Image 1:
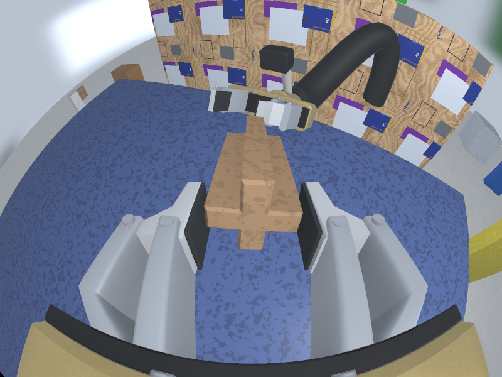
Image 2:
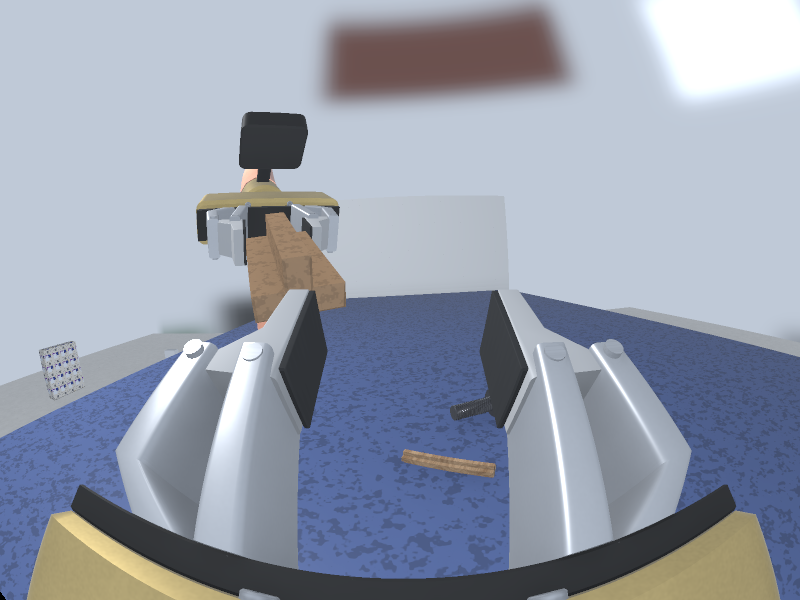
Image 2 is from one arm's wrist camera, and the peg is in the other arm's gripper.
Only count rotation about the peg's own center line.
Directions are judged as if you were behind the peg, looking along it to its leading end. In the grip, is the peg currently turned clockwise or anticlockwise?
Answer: clockwise

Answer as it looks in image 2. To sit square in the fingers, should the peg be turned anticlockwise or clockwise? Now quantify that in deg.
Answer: clockwise, 5°

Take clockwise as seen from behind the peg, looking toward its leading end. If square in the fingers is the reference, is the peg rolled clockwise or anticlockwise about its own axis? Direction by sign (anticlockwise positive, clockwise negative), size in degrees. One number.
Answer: -5

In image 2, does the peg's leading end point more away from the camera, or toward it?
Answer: toward

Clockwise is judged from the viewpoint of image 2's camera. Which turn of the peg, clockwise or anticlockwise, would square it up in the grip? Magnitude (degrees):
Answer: clockwise, 5°
